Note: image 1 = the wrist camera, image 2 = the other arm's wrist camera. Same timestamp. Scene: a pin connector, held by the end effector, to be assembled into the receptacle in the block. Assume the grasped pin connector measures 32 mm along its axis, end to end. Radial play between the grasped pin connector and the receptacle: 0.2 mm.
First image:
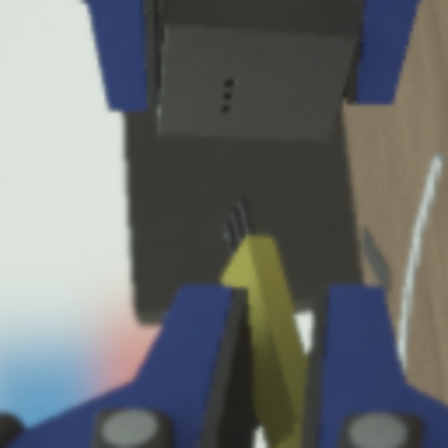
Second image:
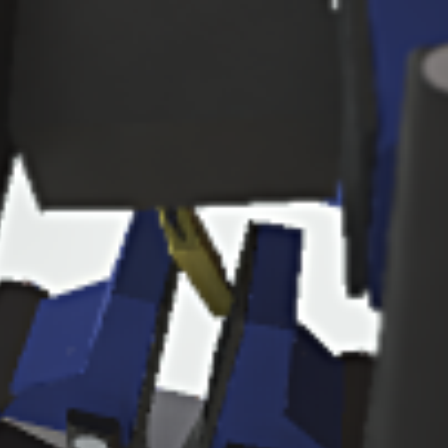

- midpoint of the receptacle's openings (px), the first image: [228, 96]
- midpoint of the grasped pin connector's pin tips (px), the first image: [234, 211]
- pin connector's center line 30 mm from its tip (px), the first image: [293, 427]
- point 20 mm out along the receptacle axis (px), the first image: [234, 206]
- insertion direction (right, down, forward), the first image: [-0.12, -0.79, 0.60]
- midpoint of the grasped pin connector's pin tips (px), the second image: [161, 193]
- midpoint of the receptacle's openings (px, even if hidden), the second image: [147, 96]
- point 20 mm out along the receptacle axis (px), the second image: [161, 189]
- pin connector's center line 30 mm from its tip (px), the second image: [215, 284]
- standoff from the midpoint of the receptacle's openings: 20.8 mm
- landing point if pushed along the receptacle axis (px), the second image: [147, 96]
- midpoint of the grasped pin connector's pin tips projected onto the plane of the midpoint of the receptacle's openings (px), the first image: [228, 96]
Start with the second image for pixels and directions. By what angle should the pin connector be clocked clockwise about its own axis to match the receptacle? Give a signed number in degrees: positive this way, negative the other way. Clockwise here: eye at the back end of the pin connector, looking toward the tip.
-14
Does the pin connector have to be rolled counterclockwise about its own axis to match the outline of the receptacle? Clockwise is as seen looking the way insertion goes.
yes
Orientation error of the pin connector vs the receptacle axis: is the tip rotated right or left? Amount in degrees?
left, 10°
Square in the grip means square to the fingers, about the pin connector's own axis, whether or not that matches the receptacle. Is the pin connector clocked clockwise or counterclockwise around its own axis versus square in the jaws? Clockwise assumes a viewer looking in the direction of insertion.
clockwise
